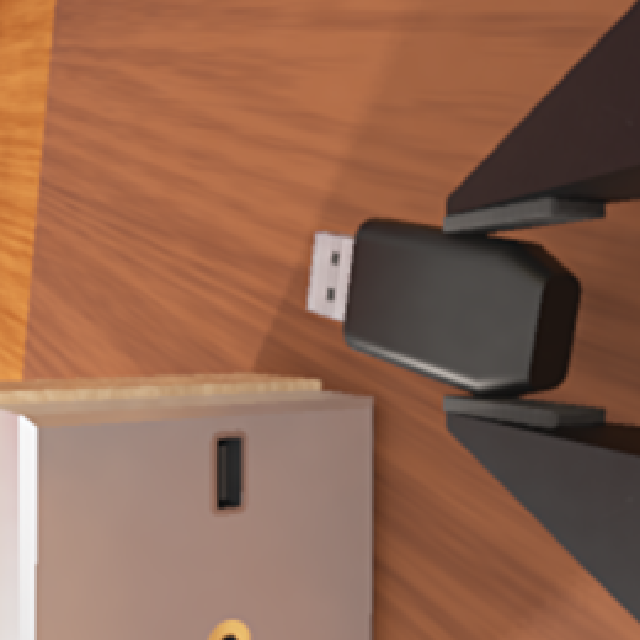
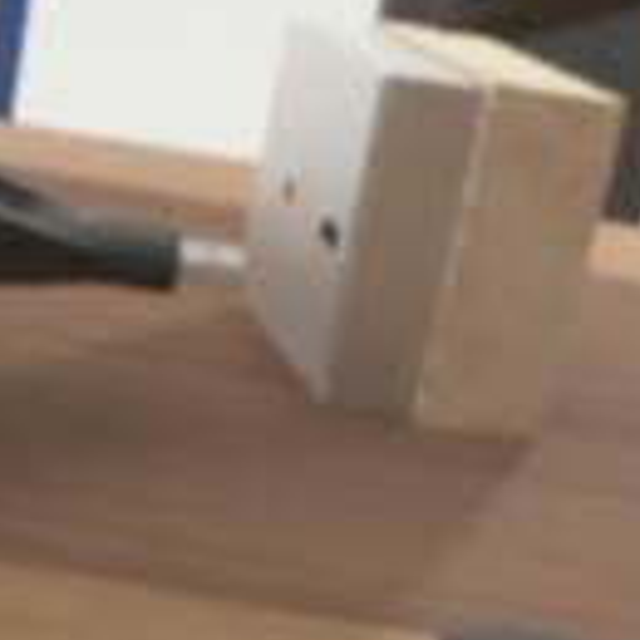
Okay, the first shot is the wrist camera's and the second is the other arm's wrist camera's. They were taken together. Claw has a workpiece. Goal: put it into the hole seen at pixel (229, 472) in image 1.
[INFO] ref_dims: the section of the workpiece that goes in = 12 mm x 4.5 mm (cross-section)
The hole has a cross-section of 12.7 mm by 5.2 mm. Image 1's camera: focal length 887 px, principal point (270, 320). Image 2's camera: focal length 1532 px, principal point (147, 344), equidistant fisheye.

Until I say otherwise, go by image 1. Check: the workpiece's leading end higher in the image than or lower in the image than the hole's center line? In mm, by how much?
Higher, 34.4 mm

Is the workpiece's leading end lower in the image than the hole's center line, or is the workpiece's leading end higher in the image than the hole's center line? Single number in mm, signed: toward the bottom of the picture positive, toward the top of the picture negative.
-34.4

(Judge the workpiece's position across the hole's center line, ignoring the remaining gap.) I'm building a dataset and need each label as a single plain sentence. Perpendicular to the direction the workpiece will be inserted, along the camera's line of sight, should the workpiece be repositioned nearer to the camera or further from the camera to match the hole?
It should be repositioned further from the camera.

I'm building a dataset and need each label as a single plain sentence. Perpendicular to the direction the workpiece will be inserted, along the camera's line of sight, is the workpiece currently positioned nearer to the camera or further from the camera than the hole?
It is positioned nearer to the camera.

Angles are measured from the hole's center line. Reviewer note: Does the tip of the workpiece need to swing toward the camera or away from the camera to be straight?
The tip needs to swing 3° away from the camera.

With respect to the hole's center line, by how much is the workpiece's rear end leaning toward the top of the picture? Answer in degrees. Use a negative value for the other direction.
-11

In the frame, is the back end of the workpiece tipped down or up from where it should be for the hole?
down

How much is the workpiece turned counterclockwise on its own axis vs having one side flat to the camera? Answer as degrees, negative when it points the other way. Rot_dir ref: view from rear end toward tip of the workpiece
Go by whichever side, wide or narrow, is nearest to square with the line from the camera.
+10

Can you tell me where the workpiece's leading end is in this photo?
(322, 270)

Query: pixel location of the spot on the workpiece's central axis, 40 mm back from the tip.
(528, 325)

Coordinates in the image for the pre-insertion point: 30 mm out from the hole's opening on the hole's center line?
(327, 501)

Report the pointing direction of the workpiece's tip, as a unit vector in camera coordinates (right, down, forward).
[-0.54, -0.20, 0.82]

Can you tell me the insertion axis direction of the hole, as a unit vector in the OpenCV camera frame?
[-0.53, 0.00, 0.85]

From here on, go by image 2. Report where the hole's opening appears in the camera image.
(330, 233)

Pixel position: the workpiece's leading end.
(242, 269)

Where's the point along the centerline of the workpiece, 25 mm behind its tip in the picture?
(106, 250)

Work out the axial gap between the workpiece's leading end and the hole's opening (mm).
29.1 mm

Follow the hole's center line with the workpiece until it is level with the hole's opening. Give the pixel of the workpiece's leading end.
(387, 284)

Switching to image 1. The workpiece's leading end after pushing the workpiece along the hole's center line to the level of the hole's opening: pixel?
(227, 278)

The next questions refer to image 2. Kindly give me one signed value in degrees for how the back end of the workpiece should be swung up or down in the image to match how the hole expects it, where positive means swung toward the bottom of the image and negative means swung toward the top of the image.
+2°

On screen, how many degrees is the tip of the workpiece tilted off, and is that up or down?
2°, down
